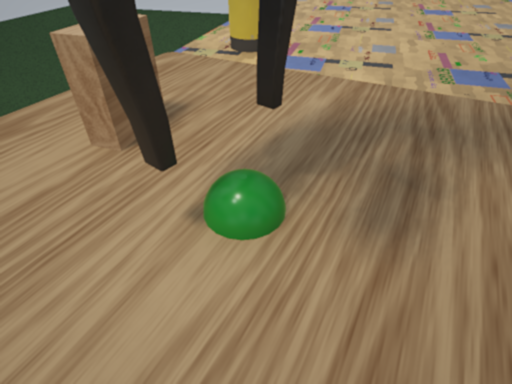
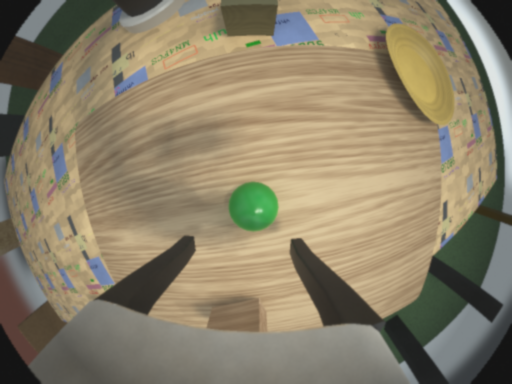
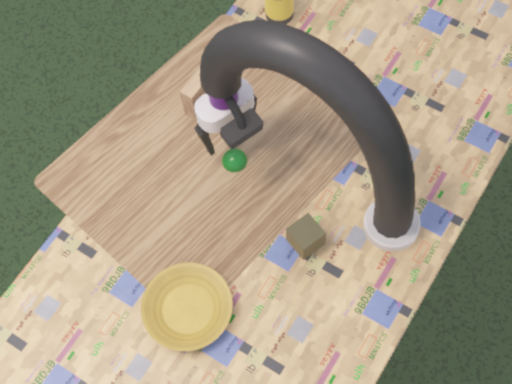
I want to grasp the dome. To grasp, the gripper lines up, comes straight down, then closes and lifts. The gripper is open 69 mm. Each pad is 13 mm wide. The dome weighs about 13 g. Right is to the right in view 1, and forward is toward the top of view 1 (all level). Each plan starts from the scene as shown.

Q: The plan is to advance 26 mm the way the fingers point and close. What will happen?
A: It slips out as the fingers close.

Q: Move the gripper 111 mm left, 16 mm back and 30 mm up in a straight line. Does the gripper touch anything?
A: No.

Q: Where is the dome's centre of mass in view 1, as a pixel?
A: [244, 198]

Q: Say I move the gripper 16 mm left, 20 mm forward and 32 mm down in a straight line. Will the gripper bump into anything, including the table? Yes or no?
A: No
